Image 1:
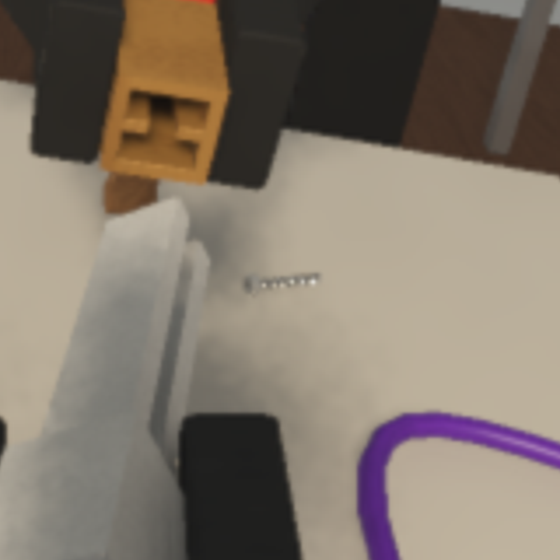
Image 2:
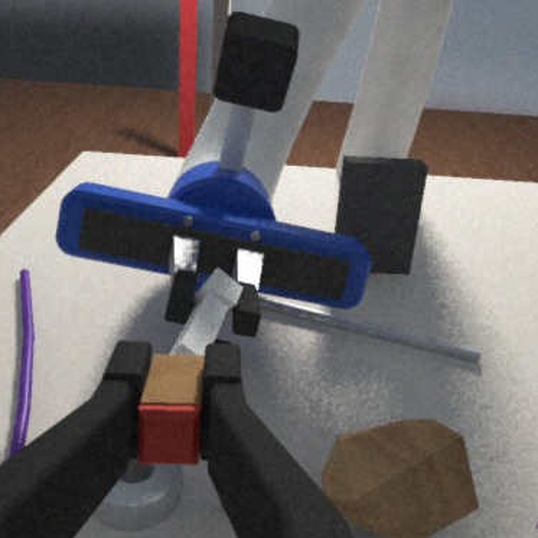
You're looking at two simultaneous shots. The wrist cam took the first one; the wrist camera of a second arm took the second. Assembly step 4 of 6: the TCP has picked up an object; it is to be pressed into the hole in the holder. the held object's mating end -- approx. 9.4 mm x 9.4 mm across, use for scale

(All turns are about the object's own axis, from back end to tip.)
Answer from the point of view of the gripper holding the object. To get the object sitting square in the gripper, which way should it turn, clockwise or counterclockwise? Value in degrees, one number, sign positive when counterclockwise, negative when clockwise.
-26
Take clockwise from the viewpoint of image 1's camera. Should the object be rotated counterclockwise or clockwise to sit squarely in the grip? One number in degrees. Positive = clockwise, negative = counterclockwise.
26
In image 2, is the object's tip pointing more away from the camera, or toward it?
Toward
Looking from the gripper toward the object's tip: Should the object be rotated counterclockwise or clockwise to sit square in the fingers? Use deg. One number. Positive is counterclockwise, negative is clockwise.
-26
